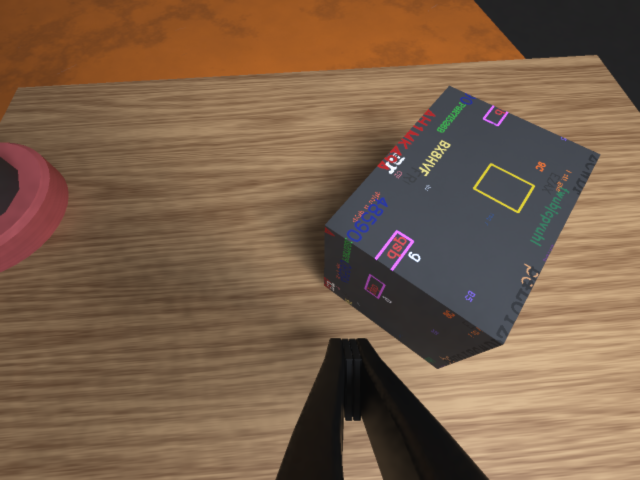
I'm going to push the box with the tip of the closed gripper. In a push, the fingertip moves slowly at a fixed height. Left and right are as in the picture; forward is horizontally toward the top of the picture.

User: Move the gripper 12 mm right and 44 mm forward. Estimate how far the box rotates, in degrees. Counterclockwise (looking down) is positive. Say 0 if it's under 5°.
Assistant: -12

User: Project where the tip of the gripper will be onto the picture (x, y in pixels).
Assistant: (371, 260)

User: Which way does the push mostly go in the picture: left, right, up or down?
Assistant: up

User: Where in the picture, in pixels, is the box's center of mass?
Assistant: (443, 229)

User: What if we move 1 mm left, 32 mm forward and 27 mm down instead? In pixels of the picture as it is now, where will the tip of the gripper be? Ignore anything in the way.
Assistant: (340, 303)

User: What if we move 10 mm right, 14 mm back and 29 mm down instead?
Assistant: (368, 405)

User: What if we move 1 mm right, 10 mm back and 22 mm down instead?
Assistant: (348, 394)
